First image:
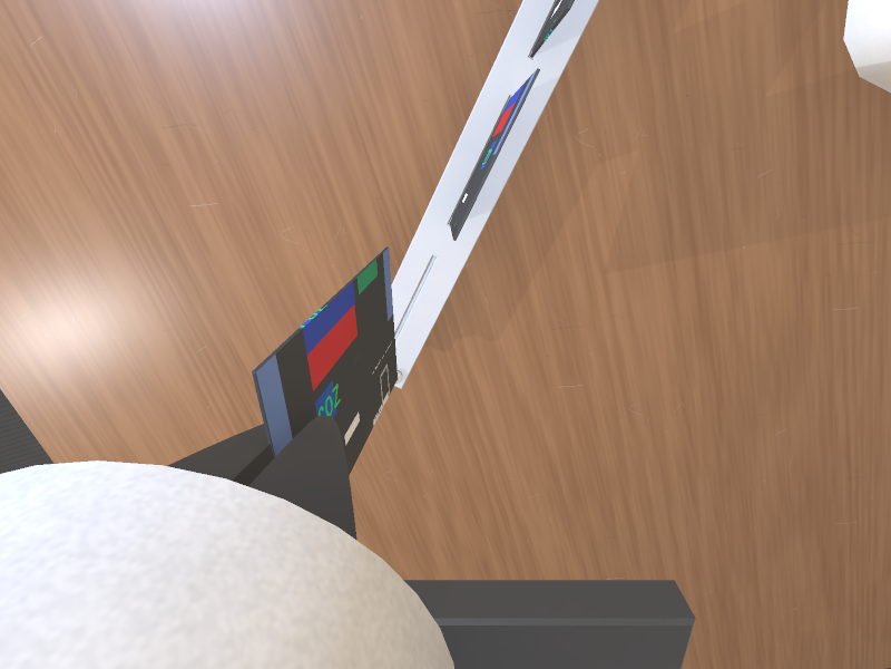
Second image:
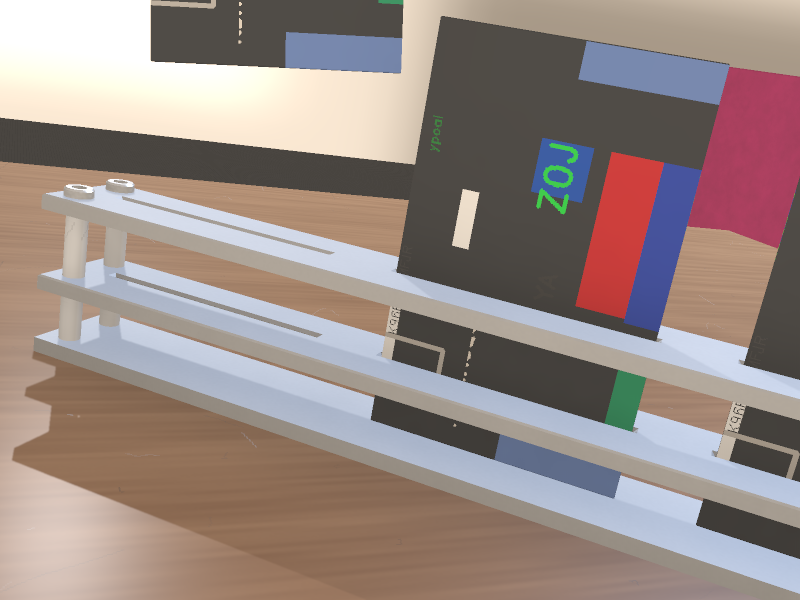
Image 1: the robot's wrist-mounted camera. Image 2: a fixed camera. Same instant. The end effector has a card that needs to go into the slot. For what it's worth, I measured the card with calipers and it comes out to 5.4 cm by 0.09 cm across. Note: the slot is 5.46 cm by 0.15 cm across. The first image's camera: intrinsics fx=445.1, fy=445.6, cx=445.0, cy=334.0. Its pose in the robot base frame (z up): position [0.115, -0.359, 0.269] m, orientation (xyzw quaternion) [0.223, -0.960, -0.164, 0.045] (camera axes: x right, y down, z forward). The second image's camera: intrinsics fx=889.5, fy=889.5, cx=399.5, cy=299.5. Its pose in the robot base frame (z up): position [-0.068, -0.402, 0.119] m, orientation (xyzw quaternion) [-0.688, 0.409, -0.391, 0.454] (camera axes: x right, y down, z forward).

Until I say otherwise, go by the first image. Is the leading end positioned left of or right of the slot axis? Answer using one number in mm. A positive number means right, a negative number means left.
-5.7
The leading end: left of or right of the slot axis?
Left
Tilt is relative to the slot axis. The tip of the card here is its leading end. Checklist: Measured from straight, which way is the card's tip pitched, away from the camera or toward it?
The tip is pitched 10° toward the camera.
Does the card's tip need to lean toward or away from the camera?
It needs to lean away from the camera.
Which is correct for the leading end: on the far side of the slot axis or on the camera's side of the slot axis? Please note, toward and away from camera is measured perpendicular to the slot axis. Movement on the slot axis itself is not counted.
Camera's side
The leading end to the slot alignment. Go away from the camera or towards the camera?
Away
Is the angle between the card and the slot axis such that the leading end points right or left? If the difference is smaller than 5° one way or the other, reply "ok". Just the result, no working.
Right
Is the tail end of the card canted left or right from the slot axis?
Left
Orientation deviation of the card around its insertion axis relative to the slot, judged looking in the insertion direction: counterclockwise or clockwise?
counterclockwise
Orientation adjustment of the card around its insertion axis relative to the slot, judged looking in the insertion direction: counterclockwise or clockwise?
clockwise
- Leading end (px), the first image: (392, 317)
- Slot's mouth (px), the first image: (408, 310)
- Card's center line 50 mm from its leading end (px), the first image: (343, 389)
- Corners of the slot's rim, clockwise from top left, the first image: (432, 258), (435, 259), (387, 359), (384, 358)
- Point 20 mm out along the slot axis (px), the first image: (405, 324)
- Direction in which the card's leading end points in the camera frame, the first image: [0.17, -0.44, 0.88]
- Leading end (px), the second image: (277, 67)
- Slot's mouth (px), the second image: (220, 224)
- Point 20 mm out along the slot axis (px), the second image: (230, 135)
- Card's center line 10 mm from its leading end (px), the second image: (278, 20)
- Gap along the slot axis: 35.6 mm
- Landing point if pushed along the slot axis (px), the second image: (257, 225)
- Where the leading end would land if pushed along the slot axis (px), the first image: (400, 293)
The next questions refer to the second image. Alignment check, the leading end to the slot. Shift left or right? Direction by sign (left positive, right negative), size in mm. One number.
8.2
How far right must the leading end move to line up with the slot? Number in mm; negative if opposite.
-8.2
